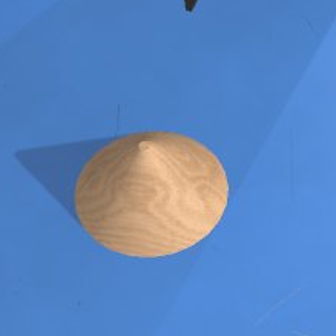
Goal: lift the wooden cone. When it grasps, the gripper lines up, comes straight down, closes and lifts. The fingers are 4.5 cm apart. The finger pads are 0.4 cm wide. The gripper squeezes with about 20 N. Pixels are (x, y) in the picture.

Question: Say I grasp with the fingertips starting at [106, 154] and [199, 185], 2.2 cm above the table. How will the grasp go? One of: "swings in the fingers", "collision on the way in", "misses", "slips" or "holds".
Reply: slips
